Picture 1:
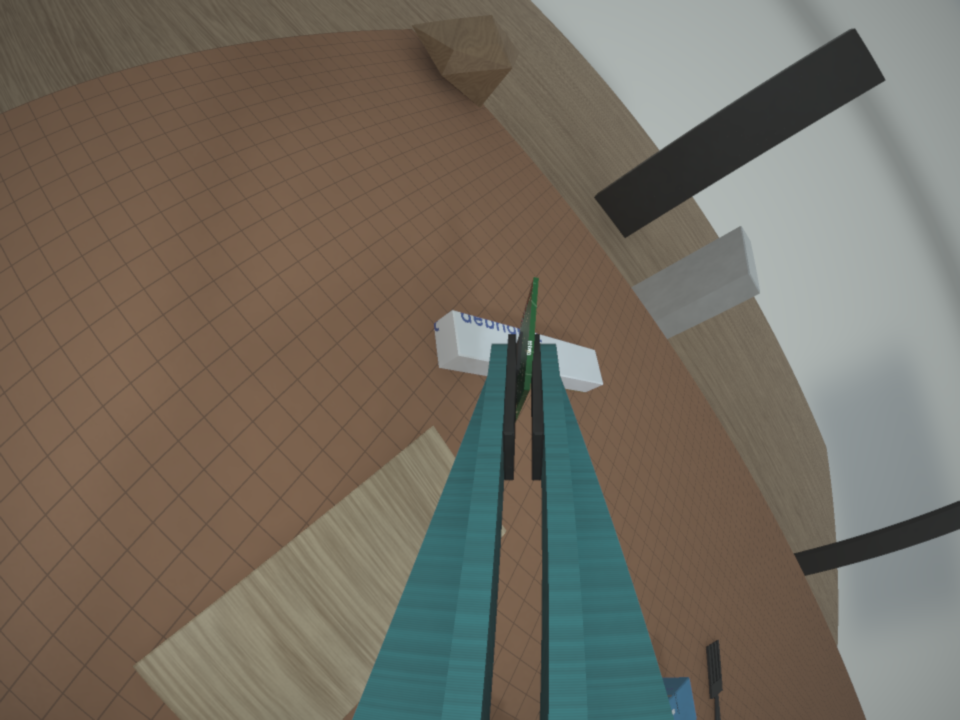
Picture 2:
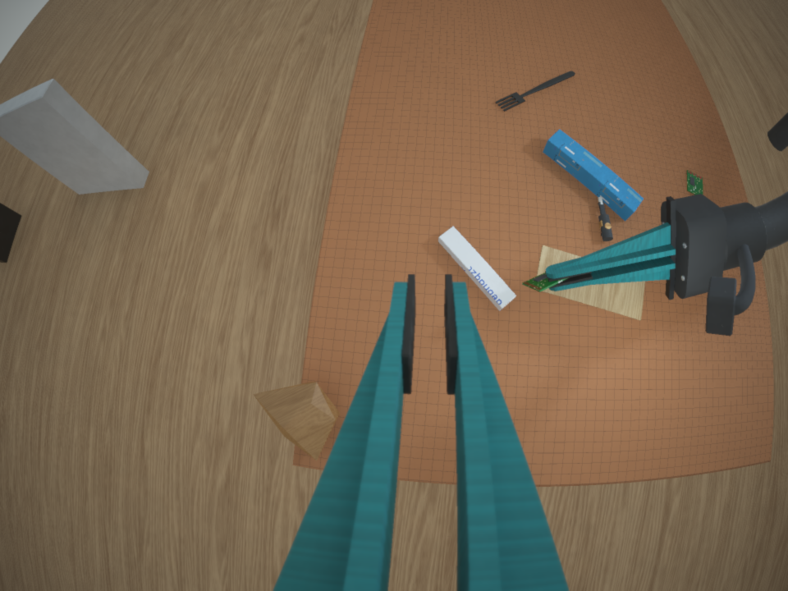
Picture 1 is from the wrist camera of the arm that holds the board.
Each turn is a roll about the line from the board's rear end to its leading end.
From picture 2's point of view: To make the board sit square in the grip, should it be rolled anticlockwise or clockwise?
clockwise

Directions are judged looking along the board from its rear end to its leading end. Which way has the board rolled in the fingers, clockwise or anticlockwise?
clockwise

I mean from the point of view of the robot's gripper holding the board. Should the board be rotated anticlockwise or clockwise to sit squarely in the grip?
anticlockwise
